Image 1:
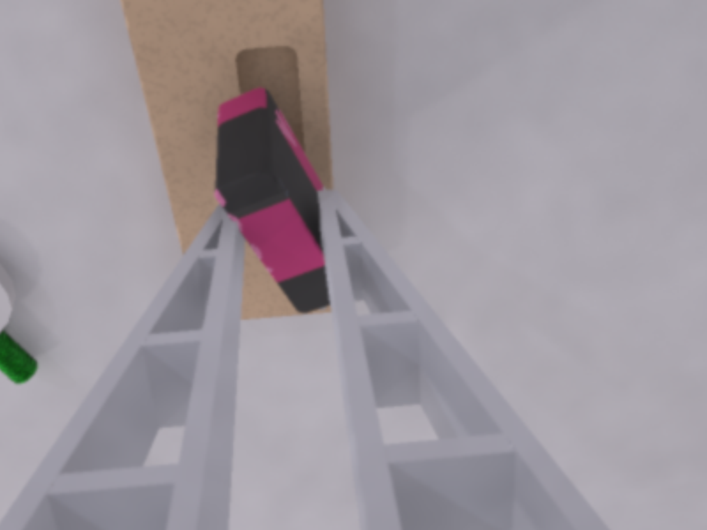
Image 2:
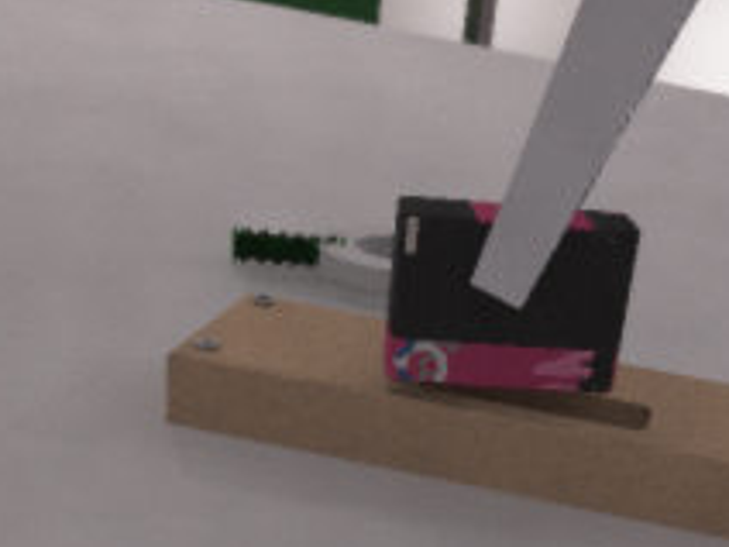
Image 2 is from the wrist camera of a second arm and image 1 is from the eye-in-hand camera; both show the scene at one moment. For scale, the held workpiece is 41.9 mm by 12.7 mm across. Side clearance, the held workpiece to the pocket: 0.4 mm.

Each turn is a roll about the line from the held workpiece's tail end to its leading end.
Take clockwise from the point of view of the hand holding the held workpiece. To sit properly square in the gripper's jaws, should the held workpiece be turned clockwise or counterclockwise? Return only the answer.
clockwise
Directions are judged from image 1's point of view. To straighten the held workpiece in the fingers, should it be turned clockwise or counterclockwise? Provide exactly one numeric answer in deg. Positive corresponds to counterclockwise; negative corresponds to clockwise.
-20.6
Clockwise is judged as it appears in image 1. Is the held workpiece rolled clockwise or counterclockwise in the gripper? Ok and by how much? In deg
20.6° counterclockwise
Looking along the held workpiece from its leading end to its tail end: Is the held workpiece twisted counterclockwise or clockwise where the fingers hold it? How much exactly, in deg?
20.6° clockwise
